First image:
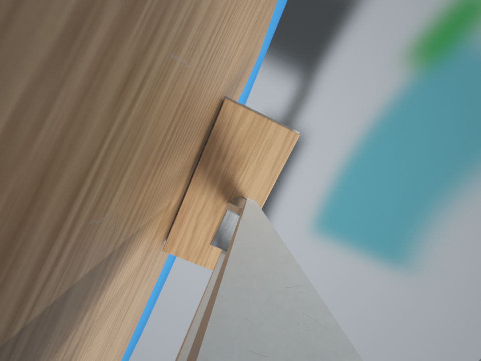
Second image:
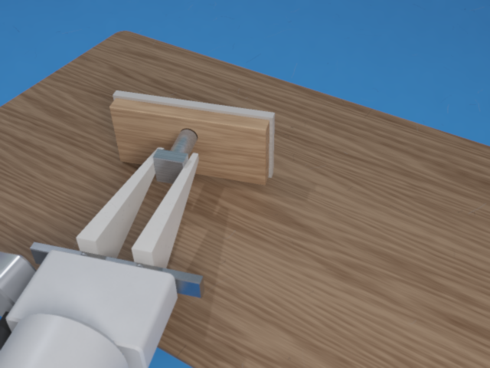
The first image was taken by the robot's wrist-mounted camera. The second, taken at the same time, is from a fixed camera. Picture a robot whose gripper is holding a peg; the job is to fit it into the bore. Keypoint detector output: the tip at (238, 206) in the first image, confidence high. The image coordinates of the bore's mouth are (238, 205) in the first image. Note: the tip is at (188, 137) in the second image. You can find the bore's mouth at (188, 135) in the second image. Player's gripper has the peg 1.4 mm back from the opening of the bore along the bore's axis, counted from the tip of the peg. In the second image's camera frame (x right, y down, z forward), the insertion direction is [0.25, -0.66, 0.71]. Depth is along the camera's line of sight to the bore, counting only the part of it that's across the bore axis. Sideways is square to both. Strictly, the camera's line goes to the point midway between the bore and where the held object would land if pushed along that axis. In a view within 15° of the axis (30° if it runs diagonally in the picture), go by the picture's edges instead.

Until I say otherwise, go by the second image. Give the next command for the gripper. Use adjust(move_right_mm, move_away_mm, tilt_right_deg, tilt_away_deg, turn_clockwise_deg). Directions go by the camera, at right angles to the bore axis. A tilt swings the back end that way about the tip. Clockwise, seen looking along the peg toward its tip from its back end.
adjust(-0.1, 0.0, 0, 0, 0)
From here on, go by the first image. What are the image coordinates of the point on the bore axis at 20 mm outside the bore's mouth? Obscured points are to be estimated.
(238, 217)
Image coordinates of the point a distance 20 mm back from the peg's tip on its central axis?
(238, 218)
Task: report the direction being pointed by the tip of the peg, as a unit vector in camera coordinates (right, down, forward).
[0.00, -0.26, 0.97]
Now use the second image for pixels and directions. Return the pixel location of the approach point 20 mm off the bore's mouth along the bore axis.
(179, 152)
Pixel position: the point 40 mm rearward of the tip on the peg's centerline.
(169, 172)
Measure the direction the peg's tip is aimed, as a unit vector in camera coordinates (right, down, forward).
[0.25, -0.66, 0.71]
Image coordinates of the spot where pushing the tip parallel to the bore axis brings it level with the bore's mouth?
(188, 135)
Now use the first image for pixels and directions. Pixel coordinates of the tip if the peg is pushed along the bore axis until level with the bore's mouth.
(238, 205)
